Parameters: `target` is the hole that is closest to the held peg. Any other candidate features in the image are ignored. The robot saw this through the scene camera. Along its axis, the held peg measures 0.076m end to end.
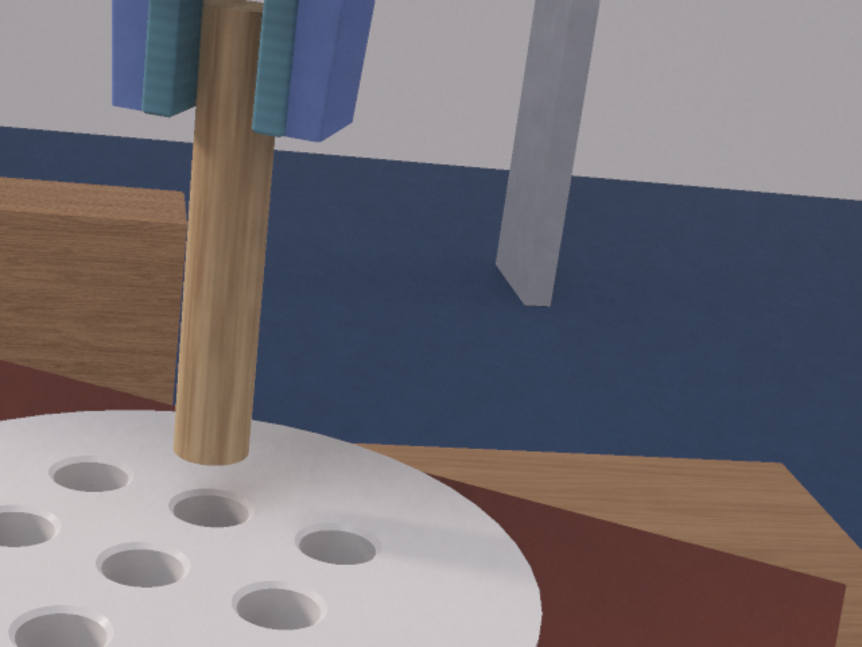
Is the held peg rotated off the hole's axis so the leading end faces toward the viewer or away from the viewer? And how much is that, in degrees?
0 degrees

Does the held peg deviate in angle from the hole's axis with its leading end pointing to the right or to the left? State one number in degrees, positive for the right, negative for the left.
+1

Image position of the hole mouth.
(211, 507)

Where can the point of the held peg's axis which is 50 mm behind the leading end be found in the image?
(232, 167)

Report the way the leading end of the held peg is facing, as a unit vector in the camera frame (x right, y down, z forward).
[-0.11, 0.94, 0.31]

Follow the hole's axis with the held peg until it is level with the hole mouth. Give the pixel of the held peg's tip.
(206, 506)

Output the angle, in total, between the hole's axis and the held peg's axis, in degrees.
1 degree
